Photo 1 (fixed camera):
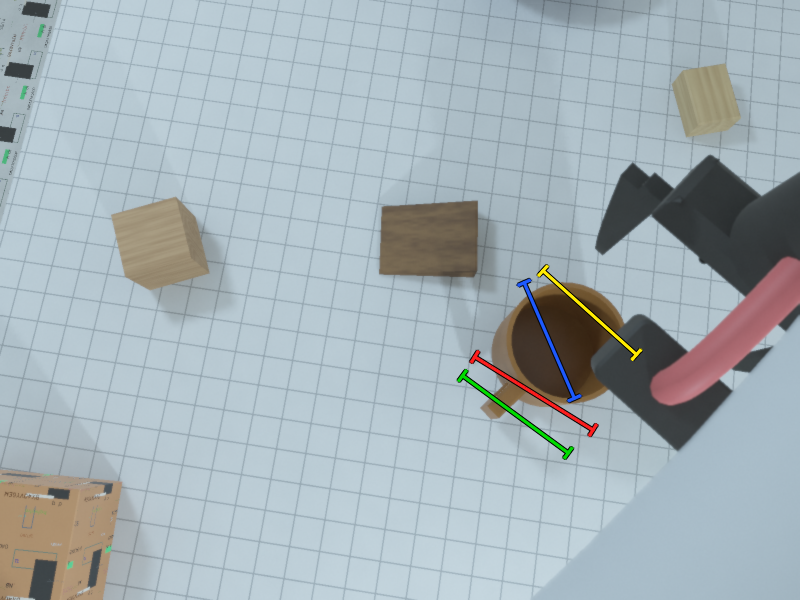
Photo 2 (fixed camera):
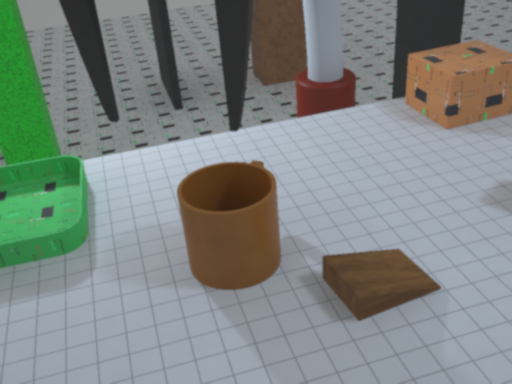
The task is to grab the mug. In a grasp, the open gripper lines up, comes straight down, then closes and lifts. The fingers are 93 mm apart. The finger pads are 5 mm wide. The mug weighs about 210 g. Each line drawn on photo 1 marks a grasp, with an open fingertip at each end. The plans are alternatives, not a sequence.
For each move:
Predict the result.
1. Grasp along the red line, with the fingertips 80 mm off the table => The fingers miss it, and close on air.
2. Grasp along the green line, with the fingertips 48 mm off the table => It's held firmly, and lifts cleanly.
